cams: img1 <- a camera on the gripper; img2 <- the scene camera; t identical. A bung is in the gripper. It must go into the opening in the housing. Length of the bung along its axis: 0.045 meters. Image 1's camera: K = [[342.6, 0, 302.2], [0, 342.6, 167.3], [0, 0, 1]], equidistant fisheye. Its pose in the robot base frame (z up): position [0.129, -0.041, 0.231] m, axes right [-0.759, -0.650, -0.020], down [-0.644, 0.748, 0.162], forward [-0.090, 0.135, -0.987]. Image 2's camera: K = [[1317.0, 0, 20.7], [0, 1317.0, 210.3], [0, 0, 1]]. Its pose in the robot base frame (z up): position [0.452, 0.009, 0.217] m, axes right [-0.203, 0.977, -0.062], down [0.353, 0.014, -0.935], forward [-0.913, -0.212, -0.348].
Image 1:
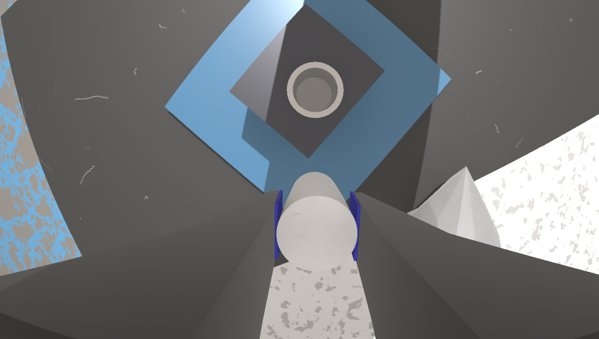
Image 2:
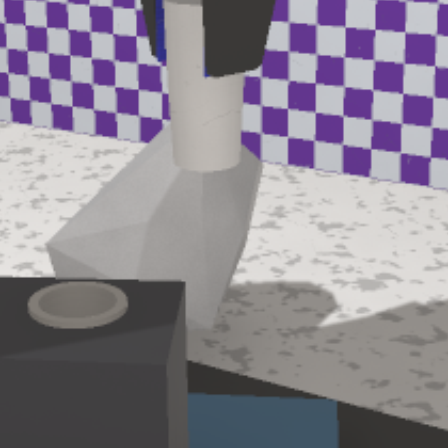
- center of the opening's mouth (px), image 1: [315, 89]
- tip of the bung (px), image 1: [314, 194]
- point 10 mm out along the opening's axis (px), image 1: [315, 88]
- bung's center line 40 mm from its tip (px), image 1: [316, 228]
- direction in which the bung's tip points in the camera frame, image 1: [0.02, -0.16, 0.99]
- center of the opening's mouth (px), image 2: [77, 301]
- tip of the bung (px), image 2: [206, 160]
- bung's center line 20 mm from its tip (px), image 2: [205, 90]
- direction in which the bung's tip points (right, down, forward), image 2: [0.06, 0.94, 0.35]
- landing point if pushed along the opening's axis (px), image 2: [208, 264]
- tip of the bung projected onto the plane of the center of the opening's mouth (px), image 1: [313, 179]

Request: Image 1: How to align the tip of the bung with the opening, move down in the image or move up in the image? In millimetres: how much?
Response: up, 42.6 mm

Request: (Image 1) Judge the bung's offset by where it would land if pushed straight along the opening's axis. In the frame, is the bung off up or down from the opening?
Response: down

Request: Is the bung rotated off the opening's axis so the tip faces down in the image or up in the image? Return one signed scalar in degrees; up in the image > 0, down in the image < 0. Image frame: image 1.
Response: 0

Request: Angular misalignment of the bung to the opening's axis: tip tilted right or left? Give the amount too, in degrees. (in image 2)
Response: 0°
